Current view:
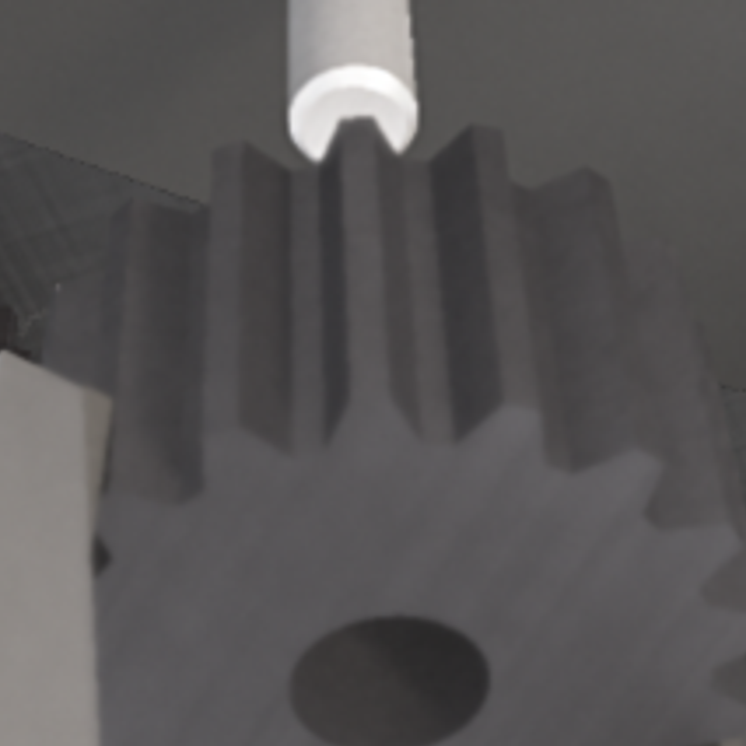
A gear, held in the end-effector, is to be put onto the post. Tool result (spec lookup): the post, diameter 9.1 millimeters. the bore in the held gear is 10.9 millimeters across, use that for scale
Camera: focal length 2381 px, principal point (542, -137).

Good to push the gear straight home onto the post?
Yes. It's lined up and straight, so guide it straight on.
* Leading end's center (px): (374, 385)
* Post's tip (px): (353, 127)
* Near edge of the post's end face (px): (351, 84)
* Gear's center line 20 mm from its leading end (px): (387, 638)
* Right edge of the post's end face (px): (406, 124)
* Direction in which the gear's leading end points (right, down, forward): [-0.10, -0.51, 0.86]
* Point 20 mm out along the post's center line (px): (361, 313)
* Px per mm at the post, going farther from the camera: 11.3
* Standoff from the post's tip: 0.0263 m
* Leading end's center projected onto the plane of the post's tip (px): (362, 130)
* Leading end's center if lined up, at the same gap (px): (364, 381)
